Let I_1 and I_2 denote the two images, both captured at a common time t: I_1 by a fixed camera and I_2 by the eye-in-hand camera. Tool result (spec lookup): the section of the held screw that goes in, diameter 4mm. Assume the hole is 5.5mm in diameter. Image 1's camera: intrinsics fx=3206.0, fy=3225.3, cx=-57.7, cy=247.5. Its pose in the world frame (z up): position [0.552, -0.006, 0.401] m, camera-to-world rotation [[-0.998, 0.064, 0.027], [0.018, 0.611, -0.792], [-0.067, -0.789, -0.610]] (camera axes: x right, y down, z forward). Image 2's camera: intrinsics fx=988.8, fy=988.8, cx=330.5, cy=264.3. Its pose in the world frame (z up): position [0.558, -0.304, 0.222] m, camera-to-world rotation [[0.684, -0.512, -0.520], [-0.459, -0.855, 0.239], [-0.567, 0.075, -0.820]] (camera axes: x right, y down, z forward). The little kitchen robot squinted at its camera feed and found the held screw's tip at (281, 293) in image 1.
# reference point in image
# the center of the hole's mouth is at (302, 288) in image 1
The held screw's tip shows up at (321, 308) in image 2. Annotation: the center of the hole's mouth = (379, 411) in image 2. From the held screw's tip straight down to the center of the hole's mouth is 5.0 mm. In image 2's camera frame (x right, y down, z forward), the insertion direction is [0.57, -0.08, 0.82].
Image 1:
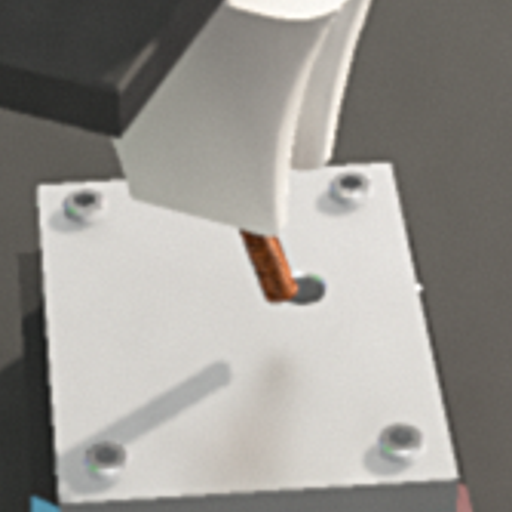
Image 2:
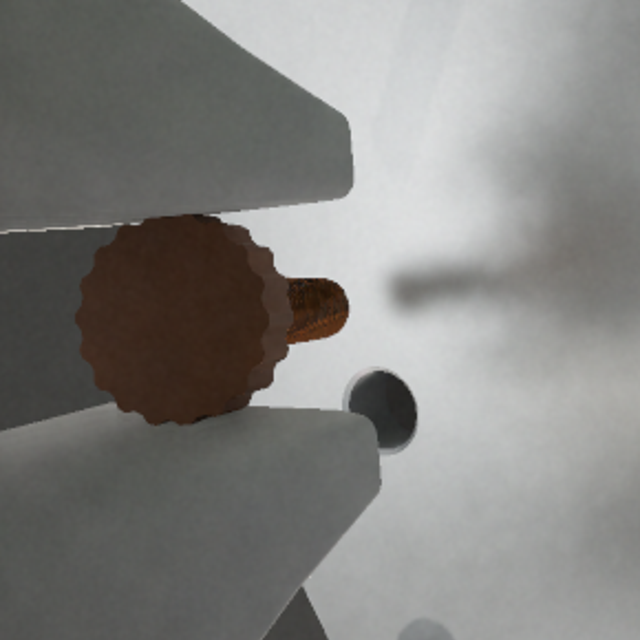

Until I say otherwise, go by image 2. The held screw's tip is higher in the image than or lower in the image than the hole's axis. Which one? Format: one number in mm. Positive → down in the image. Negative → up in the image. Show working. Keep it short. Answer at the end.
Tip at (321, 308), hole at (379, 411)
Gap along the axis ≈ 5.0 mm
Pushed straight in, it lands at (363, 300)
Its miss has a component of 110.9 px up in the image
Scale that way ≈ 14.68 px/mm
Offset = 110.9 / 14.68 = 7.6 mm
Final answer: -7.6
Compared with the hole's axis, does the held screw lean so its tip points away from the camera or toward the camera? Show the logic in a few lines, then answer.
If it were straight, the held screw would be seen about 36° from end-on
It's seen about 19° from end-on
Its back end leans 36 - 19 = 17° toward the camera, so its tip points away from the camera
Final answer: Away
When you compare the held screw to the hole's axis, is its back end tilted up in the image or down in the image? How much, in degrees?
Up, 1 deg
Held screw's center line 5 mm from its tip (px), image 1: (268, 259)
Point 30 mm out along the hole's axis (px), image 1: (302, 75)
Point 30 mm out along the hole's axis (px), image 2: (16, 546)
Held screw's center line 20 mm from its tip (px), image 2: (177, 318)
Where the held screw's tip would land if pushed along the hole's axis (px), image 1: (281, 328)
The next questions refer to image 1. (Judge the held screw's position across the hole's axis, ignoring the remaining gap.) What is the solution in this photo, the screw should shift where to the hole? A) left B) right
B
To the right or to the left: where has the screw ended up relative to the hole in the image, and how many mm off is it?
To the left, 2.4 mm
